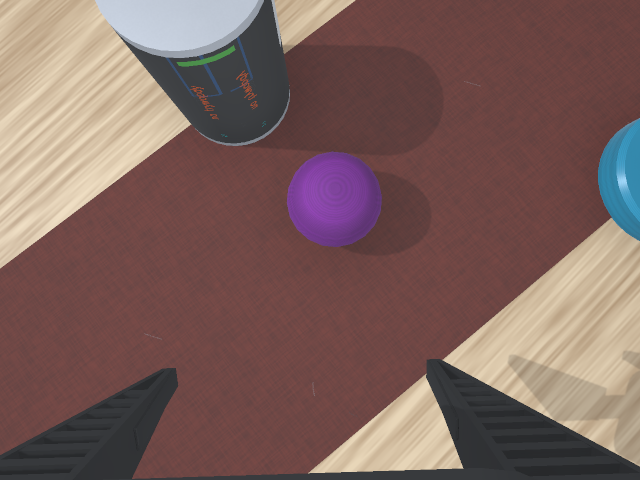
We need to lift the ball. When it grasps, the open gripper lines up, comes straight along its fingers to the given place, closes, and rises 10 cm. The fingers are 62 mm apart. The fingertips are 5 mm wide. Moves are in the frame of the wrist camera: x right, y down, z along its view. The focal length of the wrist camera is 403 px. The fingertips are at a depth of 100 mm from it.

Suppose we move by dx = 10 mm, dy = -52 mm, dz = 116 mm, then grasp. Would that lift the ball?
No.

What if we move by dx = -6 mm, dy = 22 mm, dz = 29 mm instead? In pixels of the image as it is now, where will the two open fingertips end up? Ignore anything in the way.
(189, 413) and (381, 406)

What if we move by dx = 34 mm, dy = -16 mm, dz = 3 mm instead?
(312, 310) and (554, 301)

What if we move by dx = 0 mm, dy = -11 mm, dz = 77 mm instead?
(239, 292) and (379, 287)

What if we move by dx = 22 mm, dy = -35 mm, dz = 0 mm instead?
(265, 237) and (514, 228)

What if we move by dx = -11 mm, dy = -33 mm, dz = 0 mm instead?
(131, 244) and (379, 235)

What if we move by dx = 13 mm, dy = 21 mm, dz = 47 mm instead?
(257, 391) and (426, 385)

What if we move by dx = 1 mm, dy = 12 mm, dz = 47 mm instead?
(226, 366) and (395, 360)

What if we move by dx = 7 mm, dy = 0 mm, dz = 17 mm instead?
(222, 357) and (435, 349)
